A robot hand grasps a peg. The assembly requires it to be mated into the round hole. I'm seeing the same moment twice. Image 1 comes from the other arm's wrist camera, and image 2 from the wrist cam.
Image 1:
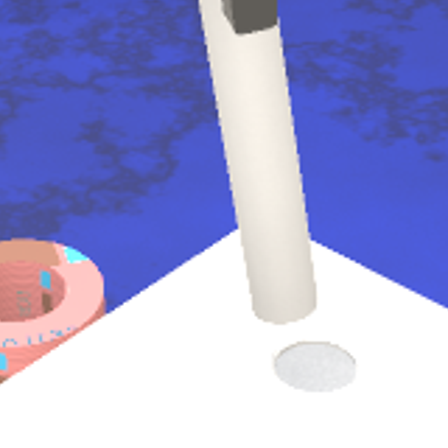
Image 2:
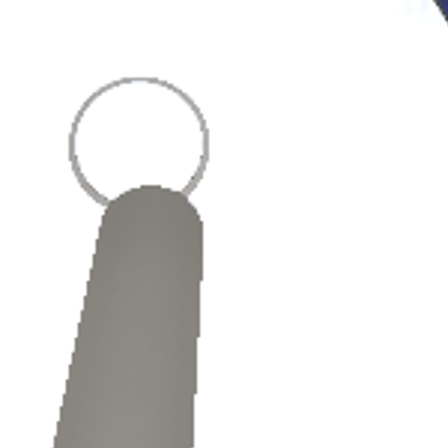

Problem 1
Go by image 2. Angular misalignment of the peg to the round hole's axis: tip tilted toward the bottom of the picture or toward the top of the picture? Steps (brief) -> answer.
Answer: Tip at [151, 234]
30 mm back along its center line: [131, 385]
If it were straight, that would be at [164, 332]
The difference has a component of 54.1 px toward the bottom of the picture
At about 12.47 px/mm, that's 54.1 / 12.47 = 4.3 mm
Its back end leans asin(4.3 / 30) = 8° that way, so its tip points toward the top of the picture
Final answer: Up
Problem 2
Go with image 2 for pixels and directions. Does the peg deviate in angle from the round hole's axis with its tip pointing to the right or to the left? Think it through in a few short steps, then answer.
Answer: Tip at [151, 234]
30 mm back along its center line: [131, 385]
If it were straight, that would be at [164, 332]
The difference has a component of 32.5 px to the left
At about 13.16 px/mm, that's 32.5 / 13.16 = 2.5 mm
Its back end leans asin(2.5 / 30) = 5° that way, so its tip points to the right
Final answer: Right
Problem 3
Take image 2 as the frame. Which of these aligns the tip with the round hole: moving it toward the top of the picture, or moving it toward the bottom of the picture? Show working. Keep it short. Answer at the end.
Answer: Tip at [151, 234], round hole at [139, 147]
Gap along the axis ≈ 13.3 mm
Pushed straight in, it lands at [147, 202]
Its miss has a component of 55.4 px toward the bottom of the picture
Scale that way ≈ 9.68 px/mm
Offset = 55.4 / 9.68 = 5.7 mm
Final answer: Up
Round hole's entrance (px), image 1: [316, 362]
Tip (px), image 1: [285, 304]
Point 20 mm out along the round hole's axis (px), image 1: [322, 260]
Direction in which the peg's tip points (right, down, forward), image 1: [0.18, 0.81, 0.56]
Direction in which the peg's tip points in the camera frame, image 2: [0.07, -0.42, 0.90]
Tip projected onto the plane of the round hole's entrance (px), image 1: [282, 371]
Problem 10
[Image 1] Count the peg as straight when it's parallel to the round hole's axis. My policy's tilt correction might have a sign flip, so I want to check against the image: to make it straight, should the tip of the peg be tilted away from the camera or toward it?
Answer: The tip should be tilted away from the camera.
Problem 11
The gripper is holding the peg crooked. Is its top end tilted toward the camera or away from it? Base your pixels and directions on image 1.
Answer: away
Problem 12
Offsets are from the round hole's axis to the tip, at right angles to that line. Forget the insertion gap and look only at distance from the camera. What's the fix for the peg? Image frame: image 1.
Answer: Move it away from the camera.
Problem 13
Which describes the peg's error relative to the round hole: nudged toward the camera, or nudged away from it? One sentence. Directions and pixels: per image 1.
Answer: It's nudged toward the camera.
